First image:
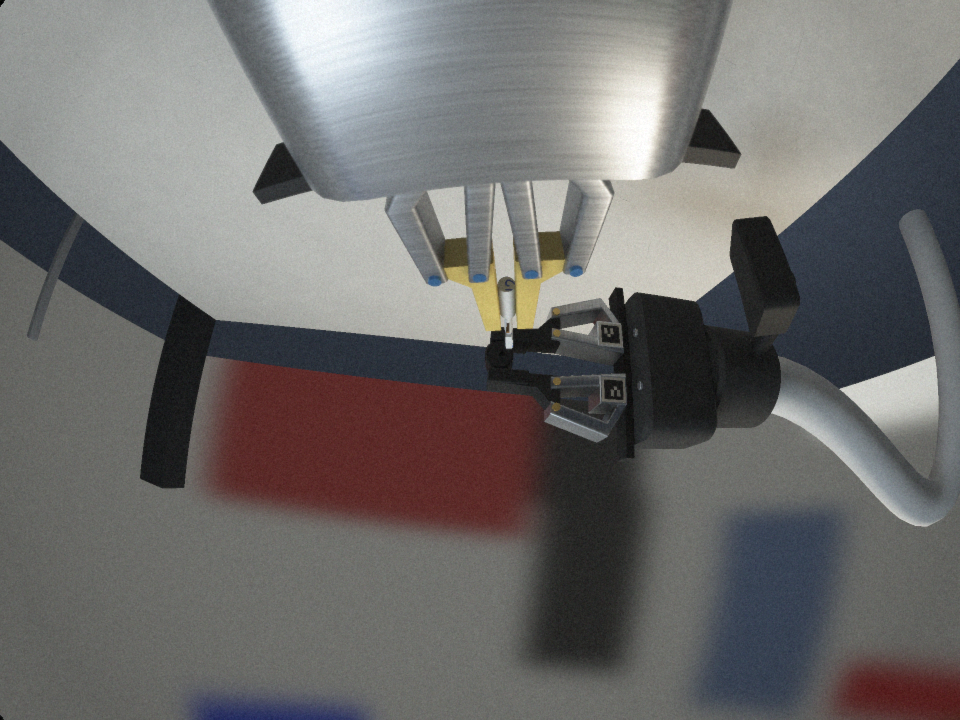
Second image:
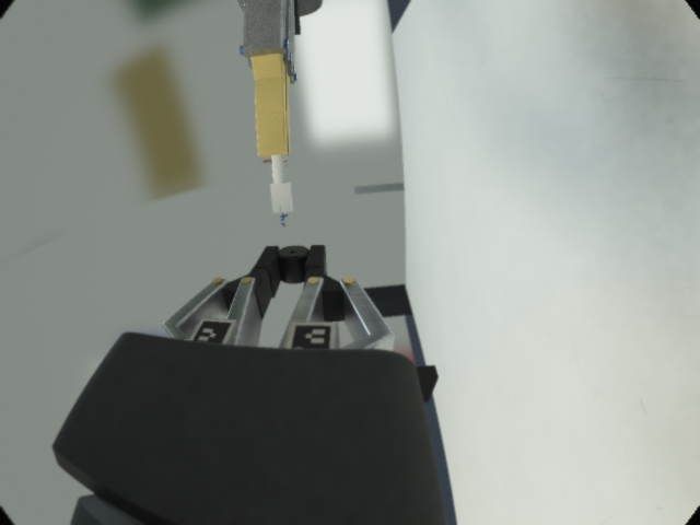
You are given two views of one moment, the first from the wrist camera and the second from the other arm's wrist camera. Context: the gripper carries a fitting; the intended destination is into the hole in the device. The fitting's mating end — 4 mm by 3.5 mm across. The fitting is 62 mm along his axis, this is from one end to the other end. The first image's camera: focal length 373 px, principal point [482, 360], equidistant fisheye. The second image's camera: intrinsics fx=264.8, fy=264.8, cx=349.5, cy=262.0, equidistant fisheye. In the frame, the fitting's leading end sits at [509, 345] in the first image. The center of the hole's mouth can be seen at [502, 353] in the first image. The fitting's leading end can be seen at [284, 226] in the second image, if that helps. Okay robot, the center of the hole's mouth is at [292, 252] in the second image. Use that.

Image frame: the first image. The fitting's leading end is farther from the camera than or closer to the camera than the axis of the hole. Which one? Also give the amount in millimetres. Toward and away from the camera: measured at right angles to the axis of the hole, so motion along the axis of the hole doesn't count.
closer, 2 mm
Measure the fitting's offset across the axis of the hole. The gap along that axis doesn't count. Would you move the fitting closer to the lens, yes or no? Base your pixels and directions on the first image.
No
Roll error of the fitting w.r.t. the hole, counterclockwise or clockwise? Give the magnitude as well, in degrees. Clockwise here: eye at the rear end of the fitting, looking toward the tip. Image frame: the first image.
Hard to tell from this view: probably between 27 degrees clockwise and 9 degrees counterclockwise. A closer look or another angle would help.
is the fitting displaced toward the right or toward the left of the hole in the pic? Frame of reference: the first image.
toward the right
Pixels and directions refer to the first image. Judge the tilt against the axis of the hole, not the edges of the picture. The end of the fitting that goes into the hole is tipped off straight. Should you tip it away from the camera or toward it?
toward
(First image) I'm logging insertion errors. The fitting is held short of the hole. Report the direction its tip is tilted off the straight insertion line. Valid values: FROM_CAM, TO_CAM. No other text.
FROM_CAM
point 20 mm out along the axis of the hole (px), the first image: [503, 338]
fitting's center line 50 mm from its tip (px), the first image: [507, 299]
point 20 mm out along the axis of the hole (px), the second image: [289, 216]
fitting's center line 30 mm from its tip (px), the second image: [278, 167]
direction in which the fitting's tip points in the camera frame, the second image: [0.04, 0.92, 0.39]
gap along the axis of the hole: 16 mm
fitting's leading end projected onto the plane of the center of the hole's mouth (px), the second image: [287, 254]
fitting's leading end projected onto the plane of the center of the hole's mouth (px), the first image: [508, 357]
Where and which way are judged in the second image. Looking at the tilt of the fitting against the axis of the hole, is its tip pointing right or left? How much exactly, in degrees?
right, 1 degree
